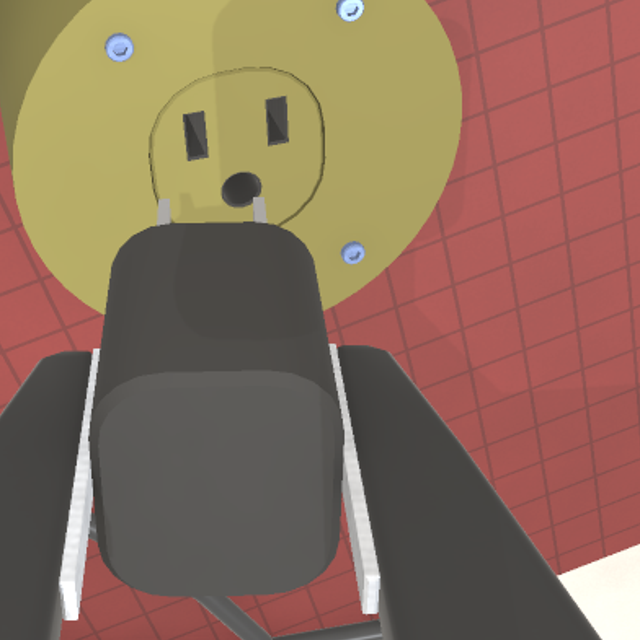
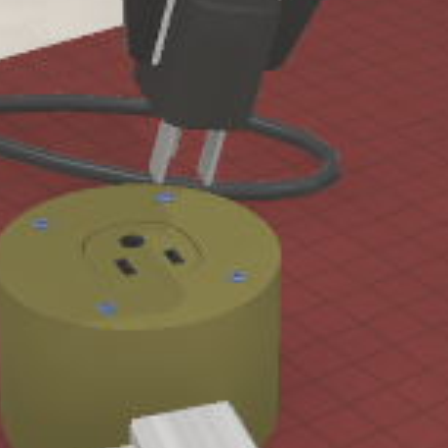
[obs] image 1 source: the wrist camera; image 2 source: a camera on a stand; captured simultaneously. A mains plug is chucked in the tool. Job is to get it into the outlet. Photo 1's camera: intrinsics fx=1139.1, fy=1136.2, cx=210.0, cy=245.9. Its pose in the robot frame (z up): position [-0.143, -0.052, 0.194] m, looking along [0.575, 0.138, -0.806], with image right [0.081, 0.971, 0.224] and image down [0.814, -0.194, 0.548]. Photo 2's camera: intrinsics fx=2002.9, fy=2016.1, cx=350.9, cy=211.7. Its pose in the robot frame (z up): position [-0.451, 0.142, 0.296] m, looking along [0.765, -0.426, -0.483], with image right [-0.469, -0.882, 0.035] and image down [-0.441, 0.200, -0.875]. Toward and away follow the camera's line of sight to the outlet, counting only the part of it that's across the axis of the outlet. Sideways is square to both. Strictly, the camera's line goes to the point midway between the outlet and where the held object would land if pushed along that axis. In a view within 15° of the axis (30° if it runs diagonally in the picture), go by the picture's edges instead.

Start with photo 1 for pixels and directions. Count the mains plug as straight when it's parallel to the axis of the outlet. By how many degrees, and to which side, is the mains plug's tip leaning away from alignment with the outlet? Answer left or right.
9 degrees, right

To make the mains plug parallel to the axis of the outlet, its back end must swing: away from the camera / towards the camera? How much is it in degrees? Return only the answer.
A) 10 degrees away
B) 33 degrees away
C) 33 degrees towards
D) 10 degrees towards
A

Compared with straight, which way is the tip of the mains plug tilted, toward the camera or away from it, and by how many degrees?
Away from the camera, 10°

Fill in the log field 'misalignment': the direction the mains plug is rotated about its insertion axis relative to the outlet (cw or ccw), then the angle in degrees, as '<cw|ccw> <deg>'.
cw 4

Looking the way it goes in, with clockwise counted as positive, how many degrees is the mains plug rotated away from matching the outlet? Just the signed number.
+4

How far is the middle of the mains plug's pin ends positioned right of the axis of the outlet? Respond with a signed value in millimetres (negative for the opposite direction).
-9.1

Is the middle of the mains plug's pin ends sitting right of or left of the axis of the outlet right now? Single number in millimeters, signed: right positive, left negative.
-9.1
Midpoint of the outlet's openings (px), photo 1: (238, 157)
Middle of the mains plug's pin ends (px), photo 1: (212, 250)
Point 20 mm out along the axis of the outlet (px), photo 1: (273, 227)
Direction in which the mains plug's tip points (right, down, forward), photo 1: [-0.01, -0.48, 0.88]
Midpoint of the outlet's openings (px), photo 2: (141, 251)
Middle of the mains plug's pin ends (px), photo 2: (172, 167)
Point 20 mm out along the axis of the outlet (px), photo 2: (139, 180)
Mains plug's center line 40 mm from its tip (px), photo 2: (211, 21)
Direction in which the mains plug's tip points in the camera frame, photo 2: [-0.27, 0.84, 0.47]
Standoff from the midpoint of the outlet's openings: 21.0 mm
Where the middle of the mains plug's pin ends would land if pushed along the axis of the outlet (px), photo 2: (173, 242)
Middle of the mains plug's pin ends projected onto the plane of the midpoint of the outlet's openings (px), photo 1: (181, 175)

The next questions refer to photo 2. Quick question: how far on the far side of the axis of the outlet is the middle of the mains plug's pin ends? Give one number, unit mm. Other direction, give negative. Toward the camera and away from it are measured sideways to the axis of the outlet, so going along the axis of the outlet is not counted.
4.6

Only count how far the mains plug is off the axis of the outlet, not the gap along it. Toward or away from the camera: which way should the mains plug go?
Toward the camera
